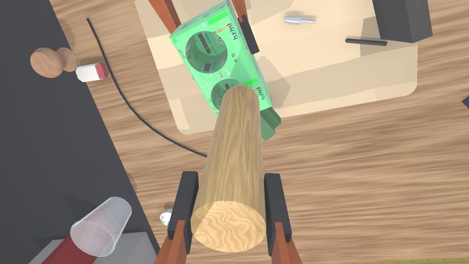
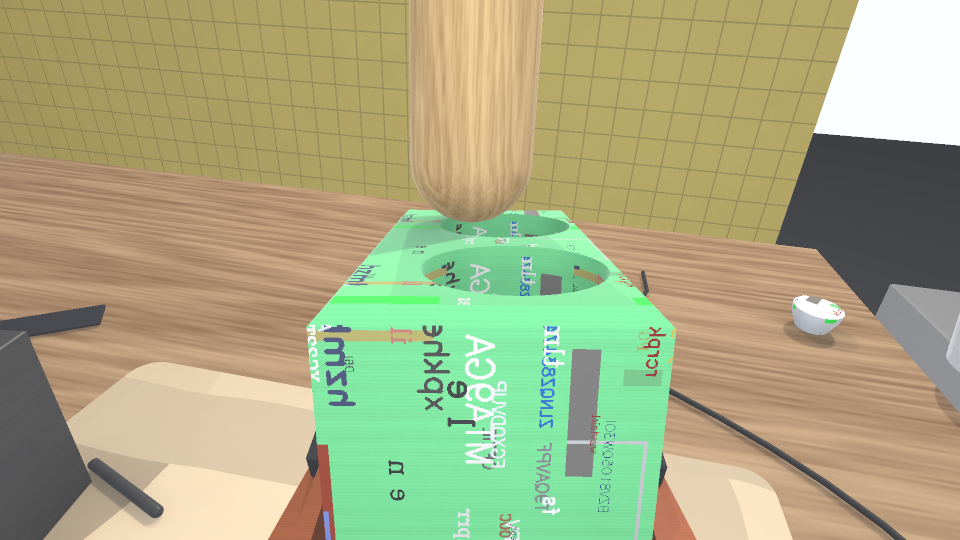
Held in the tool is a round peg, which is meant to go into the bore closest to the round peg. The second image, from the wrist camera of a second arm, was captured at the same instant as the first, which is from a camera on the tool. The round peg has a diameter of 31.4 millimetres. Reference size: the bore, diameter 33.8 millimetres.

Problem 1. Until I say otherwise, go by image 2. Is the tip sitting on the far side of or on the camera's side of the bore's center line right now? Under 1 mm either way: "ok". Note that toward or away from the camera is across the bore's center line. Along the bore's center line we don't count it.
far side

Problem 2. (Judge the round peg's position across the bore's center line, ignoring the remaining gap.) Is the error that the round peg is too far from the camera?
Yes

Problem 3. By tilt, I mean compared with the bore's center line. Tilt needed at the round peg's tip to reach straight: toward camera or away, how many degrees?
Toward, 4°

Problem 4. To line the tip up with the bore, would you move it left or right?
right

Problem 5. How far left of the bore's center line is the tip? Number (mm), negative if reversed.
9.1

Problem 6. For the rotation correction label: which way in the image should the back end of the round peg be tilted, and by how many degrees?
Left, 2°

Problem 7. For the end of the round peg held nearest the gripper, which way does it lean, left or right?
right
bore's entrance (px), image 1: [229, 96]
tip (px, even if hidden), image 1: [241, 97]
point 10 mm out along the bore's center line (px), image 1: [229, 102]
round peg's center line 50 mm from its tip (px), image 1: [238, 124]
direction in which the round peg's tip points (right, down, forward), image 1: [0.06, -0.51, 0.86]
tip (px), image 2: [469, 219]
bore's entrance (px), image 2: [503, 224]
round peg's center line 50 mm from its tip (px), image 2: [475, 12]
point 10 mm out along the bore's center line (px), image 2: [504, 185]
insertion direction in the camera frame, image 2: [-0.01, 0.96, 0.27]
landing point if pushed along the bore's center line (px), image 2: [469, 221]
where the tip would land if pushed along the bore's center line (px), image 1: [241, 96]

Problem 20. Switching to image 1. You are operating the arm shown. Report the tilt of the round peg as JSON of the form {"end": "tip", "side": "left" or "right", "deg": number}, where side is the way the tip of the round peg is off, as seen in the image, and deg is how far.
{"end": "tip", "side": "right", "deg": 3}

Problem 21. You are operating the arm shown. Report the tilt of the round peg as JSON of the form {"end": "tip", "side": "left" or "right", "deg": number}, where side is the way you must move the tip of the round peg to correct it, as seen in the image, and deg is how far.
{"end": "tip", "side": "left", "deg": 3}
